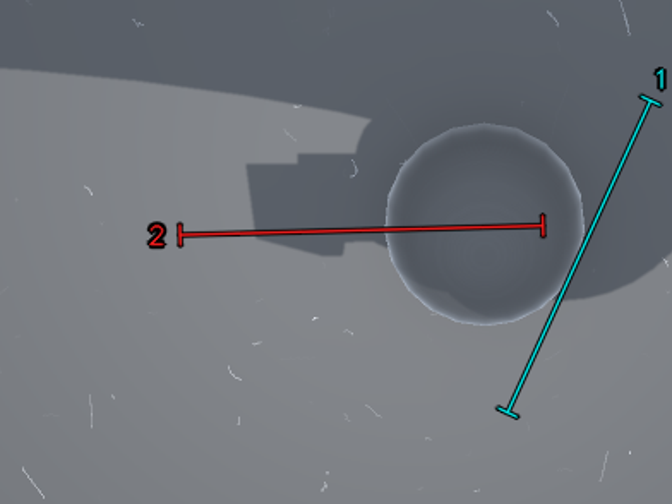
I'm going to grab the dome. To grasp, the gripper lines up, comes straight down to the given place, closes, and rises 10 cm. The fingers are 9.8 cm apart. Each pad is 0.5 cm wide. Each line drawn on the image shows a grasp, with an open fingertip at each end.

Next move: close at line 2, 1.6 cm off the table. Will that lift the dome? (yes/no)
no
